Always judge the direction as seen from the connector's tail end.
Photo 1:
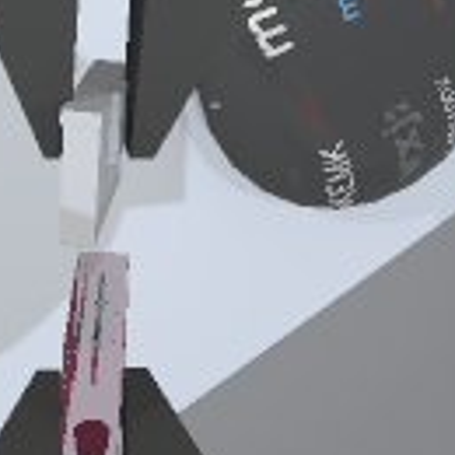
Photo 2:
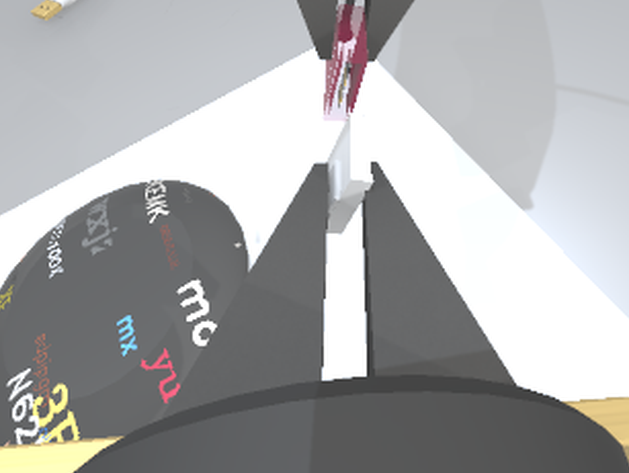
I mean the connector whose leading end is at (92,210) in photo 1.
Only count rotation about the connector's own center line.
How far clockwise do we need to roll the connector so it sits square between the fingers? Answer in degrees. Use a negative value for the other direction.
-16.0
